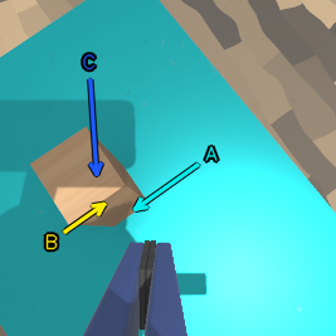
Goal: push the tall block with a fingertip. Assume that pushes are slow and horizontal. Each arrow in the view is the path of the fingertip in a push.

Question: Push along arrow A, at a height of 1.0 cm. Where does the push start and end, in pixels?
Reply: From (197, 164) to (135, 208)

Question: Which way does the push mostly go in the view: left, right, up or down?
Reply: left

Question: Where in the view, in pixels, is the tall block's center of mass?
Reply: (103, 187)

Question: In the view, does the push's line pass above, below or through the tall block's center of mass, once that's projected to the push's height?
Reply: Below it

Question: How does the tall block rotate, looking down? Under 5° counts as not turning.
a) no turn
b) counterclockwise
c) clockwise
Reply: c
